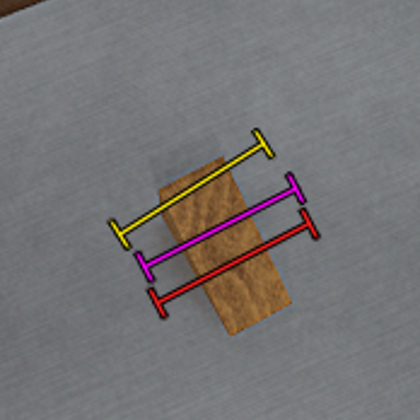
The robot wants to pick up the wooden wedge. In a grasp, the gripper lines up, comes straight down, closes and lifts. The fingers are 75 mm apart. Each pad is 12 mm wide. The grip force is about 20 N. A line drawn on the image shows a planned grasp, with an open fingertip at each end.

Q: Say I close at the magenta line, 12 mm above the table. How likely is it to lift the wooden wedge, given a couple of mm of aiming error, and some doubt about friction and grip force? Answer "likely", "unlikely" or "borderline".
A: likely
